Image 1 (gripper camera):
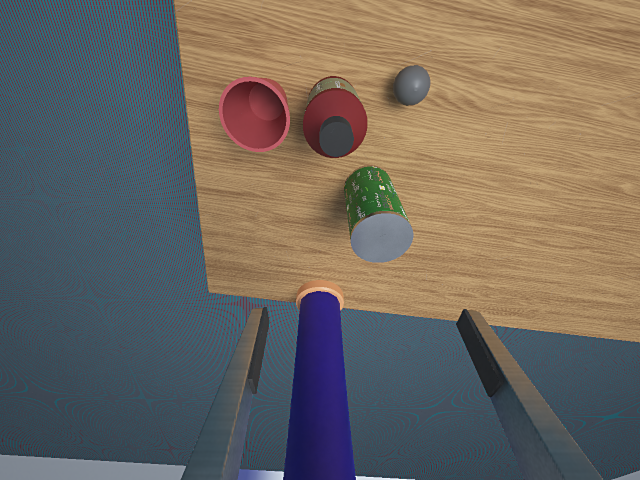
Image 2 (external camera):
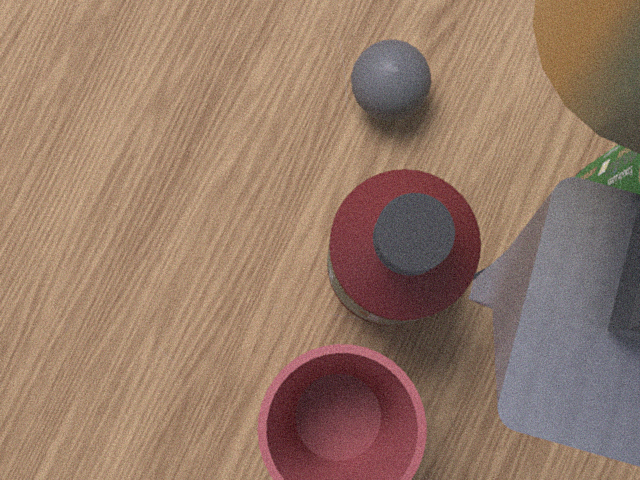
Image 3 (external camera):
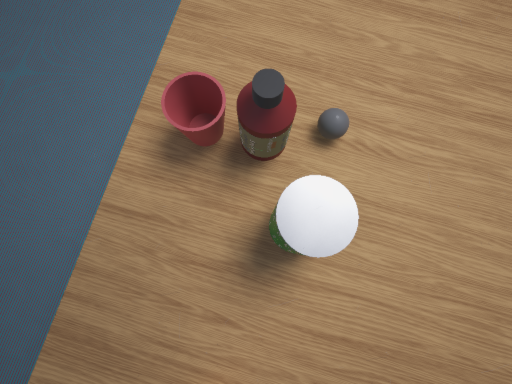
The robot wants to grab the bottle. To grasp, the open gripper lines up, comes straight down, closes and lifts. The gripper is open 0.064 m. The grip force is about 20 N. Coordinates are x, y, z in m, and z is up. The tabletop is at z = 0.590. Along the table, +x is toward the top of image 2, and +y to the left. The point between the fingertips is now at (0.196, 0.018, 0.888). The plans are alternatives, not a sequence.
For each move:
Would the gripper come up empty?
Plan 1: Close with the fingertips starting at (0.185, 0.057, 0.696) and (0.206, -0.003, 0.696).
No.
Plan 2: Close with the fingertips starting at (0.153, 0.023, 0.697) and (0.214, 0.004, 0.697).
Yes.
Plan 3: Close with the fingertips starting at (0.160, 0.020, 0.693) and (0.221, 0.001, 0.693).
Yes.
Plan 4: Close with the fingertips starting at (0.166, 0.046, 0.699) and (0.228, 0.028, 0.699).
Yes.
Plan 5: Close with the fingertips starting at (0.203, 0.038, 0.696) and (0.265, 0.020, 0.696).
Yes.
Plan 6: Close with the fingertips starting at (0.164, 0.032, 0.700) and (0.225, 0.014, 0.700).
No.
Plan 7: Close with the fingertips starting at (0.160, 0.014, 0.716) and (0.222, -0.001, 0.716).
Yes.
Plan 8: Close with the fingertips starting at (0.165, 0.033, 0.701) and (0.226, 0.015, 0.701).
No.
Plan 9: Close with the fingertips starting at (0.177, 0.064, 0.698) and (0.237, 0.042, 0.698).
Yes.
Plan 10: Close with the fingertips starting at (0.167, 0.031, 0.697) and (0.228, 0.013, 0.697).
No.
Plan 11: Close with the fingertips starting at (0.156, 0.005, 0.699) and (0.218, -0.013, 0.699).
Yes.
